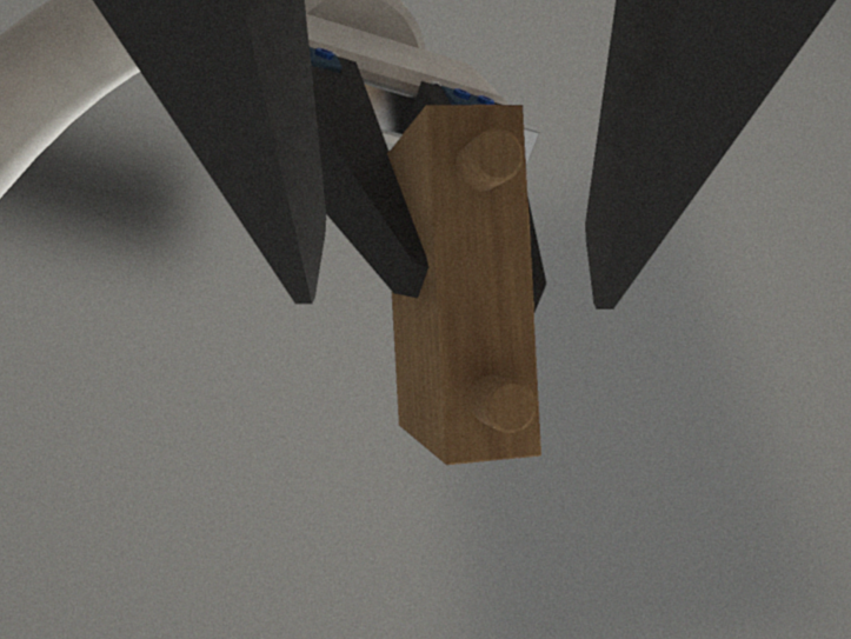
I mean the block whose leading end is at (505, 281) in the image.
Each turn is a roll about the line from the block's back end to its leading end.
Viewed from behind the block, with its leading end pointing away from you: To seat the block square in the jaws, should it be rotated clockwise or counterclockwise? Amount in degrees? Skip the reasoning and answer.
Counterclockwise, 14 degrees
